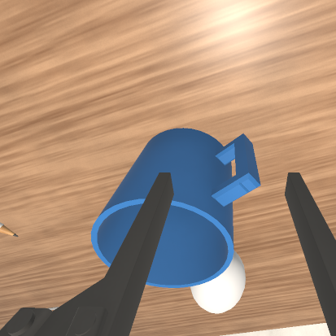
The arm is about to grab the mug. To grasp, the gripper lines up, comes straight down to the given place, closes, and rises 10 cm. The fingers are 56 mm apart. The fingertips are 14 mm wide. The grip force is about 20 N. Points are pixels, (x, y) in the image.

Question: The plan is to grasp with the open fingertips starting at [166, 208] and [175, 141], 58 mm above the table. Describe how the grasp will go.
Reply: It's held firmly, and lifts cleanly.
